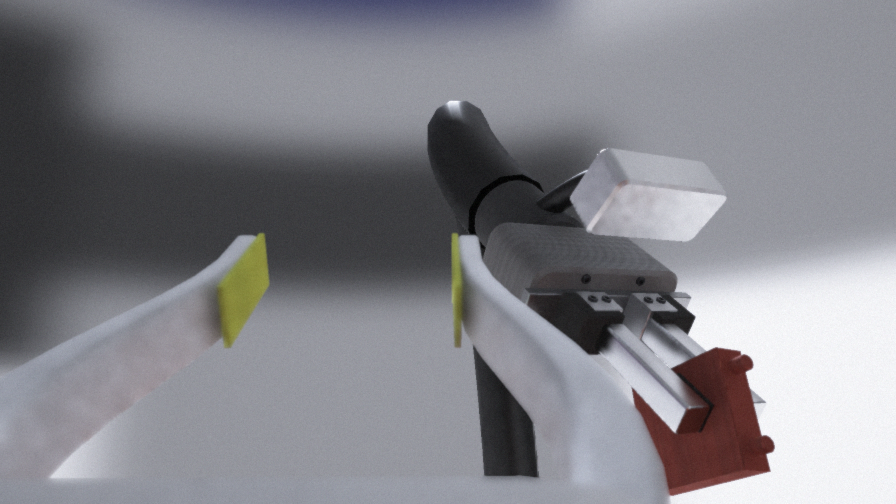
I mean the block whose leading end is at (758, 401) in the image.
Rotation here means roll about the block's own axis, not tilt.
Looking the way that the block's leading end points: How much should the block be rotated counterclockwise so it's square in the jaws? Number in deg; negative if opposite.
-8.0

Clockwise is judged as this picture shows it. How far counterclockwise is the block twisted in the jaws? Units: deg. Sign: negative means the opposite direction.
-8.0

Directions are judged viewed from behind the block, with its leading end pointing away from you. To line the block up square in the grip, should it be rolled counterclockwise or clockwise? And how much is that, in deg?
8.0° clockwise

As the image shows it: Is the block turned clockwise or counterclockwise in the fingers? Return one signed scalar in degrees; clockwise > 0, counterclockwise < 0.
8.0
